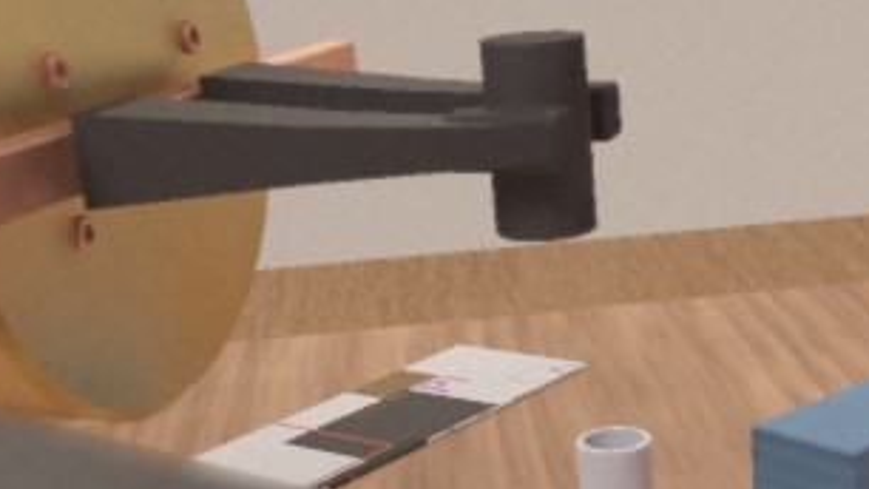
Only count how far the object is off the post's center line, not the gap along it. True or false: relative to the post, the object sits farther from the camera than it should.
True
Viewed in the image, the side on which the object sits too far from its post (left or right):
Left
